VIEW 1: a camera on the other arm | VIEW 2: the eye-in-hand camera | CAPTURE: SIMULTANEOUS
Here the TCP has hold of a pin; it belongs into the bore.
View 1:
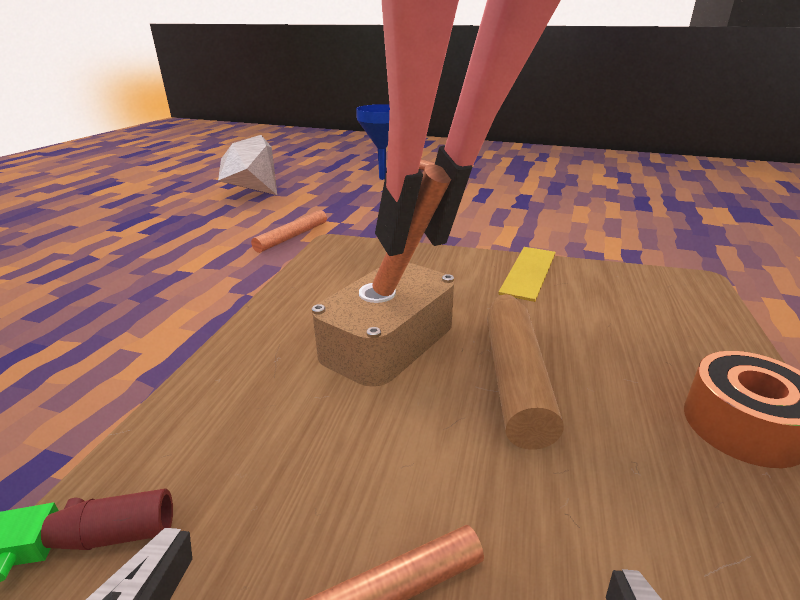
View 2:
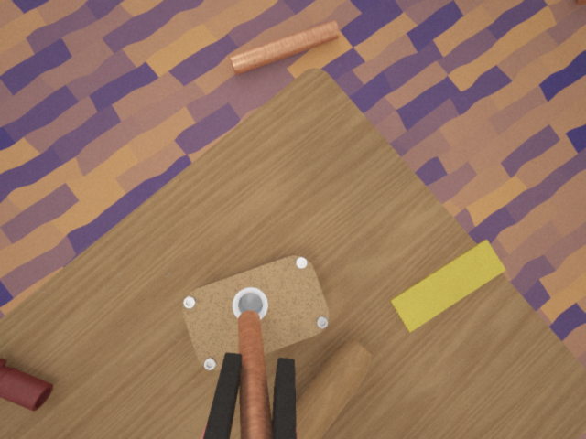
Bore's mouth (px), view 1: (377, 291)
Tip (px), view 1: (383, 287)
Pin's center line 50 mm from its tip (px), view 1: (419, 211)
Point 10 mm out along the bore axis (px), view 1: (376, 273)
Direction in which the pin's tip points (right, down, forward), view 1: [-0.35, 0.62, 0.70]
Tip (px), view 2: (249, 319)
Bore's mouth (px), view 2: (250, 305)
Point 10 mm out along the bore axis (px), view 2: (248, 309)
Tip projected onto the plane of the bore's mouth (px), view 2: (249, 317)
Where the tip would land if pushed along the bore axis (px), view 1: (383, 296)

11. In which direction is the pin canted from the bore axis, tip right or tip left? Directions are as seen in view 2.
Left

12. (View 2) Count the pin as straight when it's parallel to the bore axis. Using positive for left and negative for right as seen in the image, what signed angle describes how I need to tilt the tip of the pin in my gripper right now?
-6°

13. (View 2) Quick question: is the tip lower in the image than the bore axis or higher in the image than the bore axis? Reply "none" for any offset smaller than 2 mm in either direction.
Lower

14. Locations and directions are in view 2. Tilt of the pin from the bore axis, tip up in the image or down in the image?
Up

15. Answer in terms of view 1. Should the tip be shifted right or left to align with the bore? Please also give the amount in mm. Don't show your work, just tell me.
Left, 3 mm

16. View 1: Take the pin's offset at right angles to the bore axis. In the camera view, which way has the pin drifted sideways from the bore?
To the right
